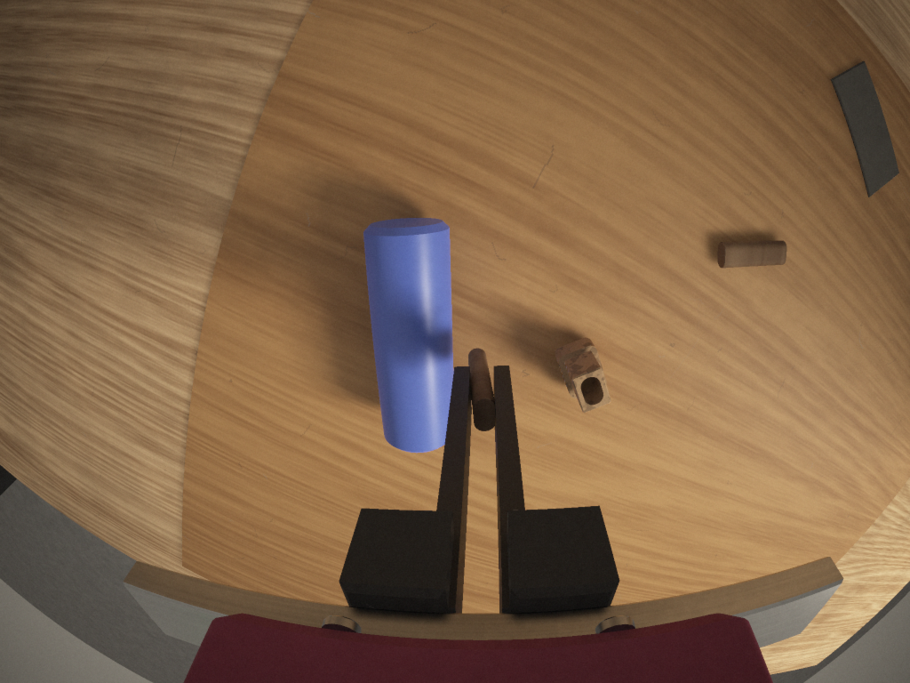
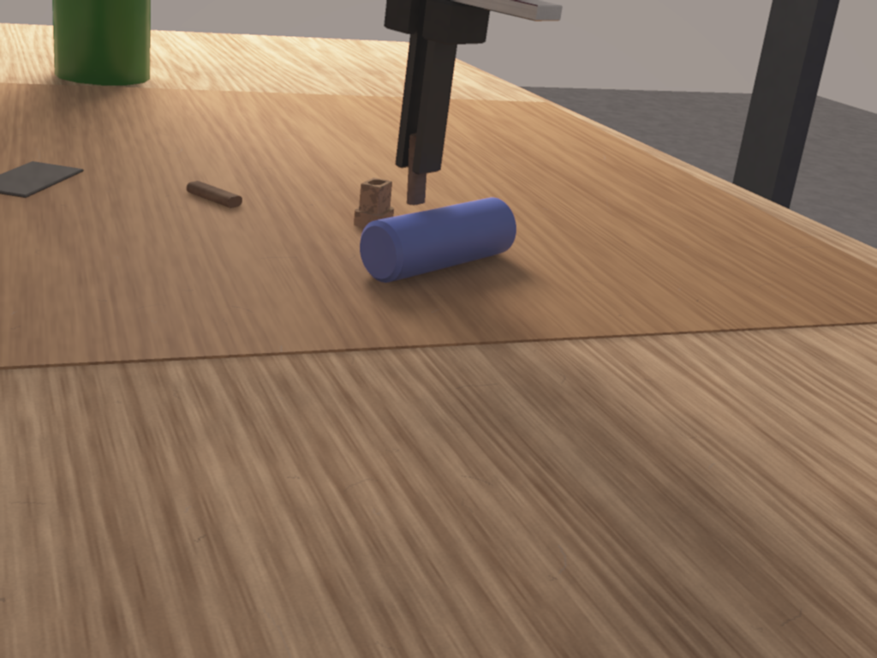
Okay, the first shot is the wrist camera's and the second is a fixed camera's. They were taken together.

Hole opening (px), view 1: (592, 391)
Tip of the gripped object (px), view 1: (477, 362)
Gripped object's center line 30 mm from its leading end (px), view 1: (484, 413)
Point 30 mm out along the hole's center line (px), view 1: (617, 444)
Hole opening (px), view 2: (376, 182)
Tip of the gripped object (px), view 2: (415, 203)
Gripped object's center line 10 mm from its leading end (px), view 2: (416, 181)
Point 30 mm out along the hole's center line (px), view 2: (381, 120)
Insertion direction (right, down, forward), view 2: [-0.10, 0.91, 0.39]
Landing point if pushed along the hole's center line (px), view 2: (415, 207)
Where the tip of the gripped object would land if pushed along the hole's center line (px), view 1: (477, 359)
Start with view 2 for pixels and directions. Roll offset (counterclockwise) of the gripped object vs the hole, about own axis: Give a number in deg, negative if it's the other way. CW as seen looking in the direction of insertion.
-21
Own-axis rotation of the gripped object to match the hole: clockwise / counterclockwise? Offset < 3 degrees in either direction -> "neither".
Counterclockwise
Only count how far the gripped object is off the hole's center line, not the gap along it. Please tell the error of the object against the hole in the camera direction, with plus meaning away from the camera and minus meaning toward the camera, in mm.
-35.7 mm
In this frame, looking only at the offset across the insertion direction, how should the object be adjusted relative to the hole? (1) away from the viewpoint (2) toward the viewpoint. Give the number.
1
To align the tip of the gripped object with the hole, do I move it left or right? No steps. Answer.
Left
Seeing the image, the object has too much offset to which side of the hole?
The right
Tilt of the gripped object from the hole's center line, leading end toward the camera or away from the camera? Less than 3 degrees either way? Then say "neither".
neither
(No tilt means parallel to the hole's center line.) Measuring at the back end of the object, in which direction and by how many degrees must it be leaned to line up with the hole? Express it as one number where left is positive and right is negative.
-2°
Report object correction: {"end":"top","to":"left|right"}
{"end":"top","to":"right"}
